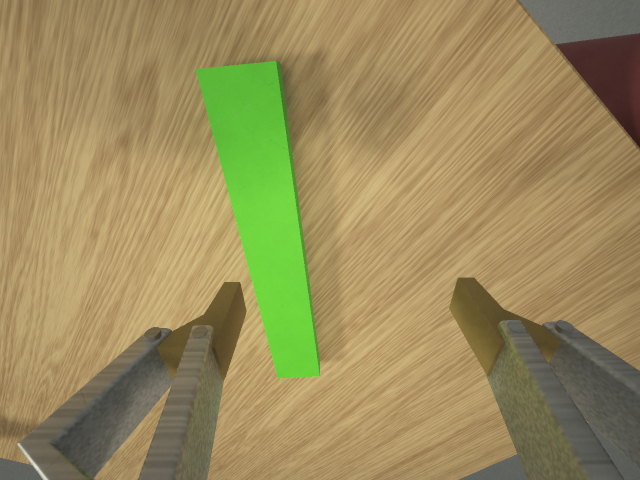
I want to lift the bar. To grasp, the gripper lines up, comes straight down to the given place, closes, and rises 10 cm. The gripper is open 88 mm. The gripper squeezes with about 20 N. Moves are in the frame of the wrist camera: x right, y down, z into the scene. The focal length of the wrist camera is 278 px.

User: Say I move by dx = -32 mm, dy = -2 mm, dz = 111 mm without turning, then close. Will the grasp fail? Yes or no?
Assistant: No
